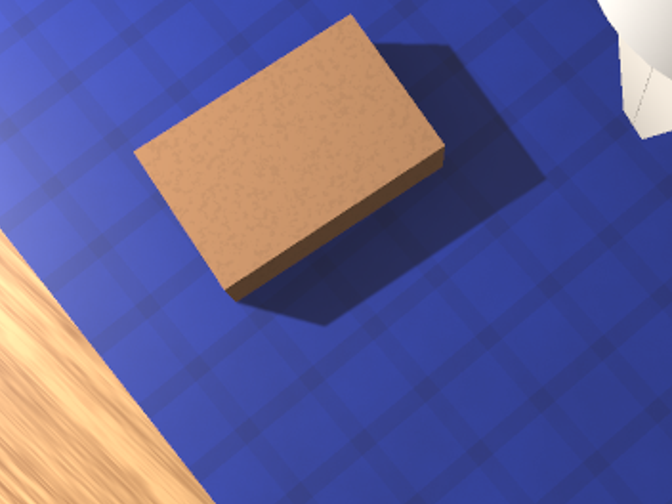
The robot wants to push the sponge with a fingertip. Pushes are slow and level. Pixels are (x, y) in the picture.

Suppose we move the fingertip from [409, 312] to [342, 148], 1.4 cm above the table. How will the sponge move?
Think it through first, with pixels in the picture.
In the picture, it goes mostly up.
The center of mass is at [292, 159].
The push's line passes right of the center of mass.
Pushing up, right of the center of mass, turns it counterclockwise.
Answer: It slides, and turns counterclockwise by about 20° (seen from above).
